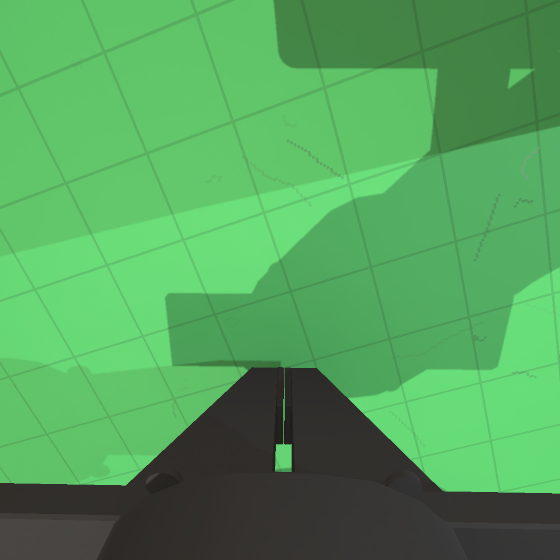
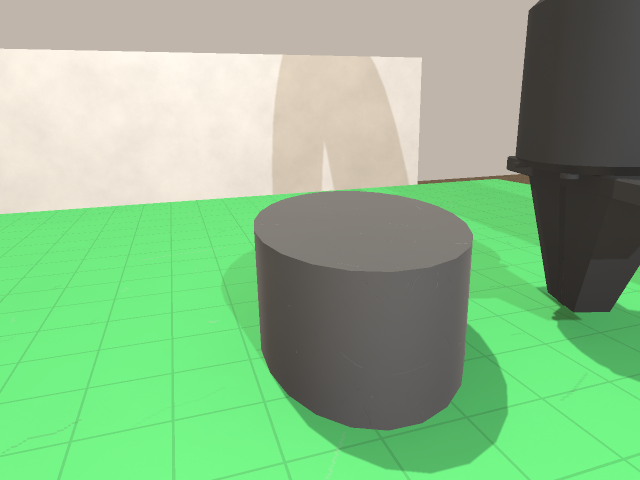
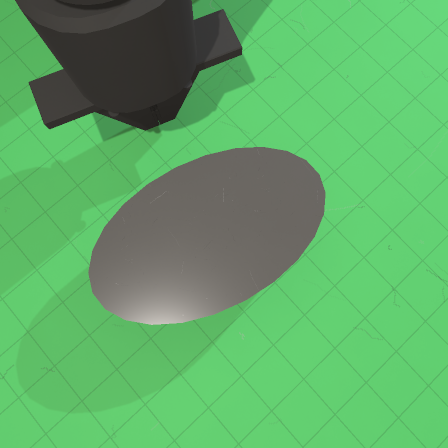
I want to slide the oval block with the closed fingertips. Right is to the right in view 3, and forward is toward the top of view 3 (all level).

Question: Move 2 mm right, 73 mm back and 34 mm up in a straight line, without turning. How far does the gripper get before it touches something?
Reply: About 46 mm
